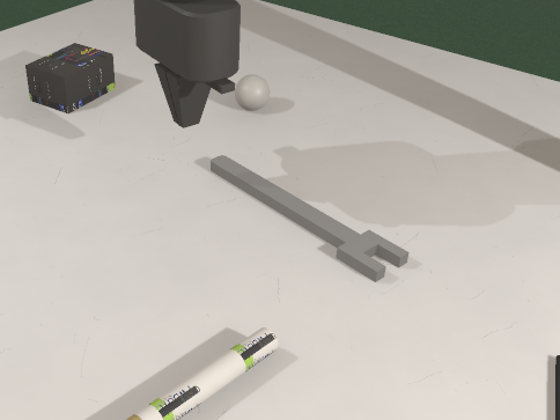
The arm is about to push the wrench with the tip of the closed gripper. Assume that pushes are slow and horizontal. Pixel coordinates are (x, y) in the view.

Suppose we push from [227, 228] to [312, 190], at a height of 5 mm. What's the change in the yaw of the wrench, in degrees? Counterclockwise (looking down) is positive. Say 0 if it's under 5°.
-29
